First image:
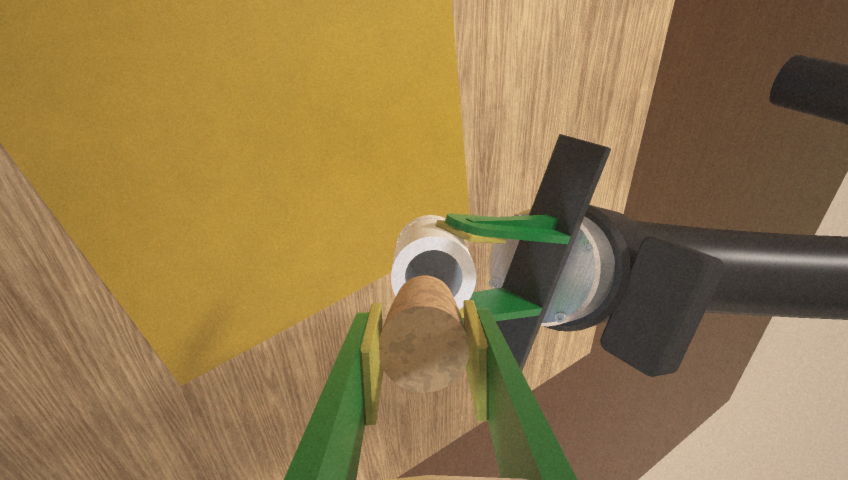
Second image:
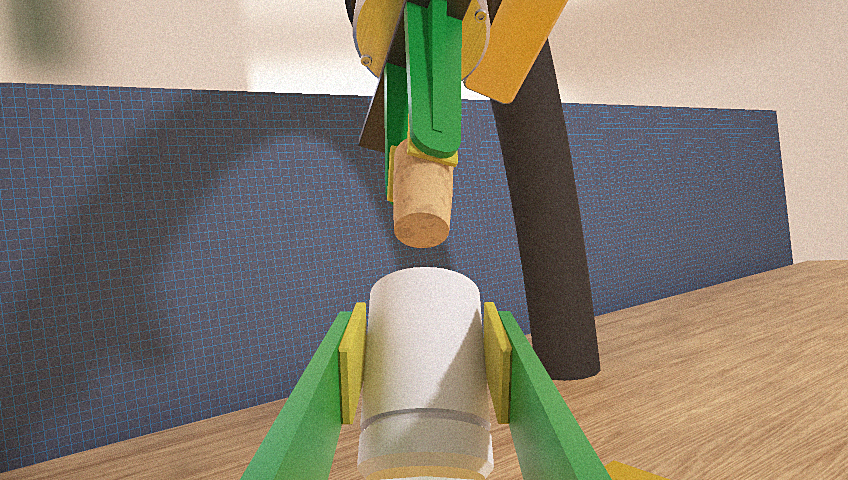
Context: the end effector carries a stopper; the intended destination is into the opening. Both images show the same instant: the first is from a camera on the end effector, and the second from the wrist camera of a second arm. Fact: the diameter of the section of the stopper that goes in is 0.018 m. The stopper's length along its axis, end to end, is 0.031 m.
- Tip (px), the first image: (424, 303)
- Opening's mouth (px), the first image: (433, 278)
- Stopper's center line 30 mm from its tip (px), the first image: (423, 348)
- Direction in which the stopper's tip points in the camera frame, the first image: [0.01, -0.19, 0.98]
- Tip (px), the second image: (421, 231)
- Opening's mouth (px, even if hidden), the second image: (424, 297)
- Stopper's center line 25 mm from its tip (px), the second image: (423, 170)
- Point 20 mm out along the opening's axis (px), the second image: (424, 234)
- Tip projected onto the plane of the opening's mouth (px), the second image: (421, 304)
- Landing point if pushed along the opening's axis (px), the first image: (423, 277)
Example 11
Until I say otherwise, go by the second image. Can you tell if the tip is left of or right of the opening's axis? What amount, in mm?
Left, 1 mm
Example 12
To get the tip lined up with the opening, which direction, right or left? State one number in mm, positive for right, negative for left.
1
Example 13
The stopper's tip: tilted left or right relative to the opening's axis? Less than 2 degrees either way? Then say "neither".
neither
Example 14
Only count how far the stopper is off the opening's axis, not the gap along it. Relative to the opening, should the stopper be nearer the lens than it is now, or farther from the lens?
Nearer
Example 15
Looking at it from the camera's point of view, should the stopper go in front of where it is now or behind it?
front
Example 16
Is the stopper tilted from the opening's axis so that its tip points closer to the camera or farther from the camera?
Closer
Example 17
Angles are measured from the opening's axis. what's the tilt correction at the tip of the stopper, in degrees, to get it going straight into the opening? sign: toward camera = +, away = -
-2°
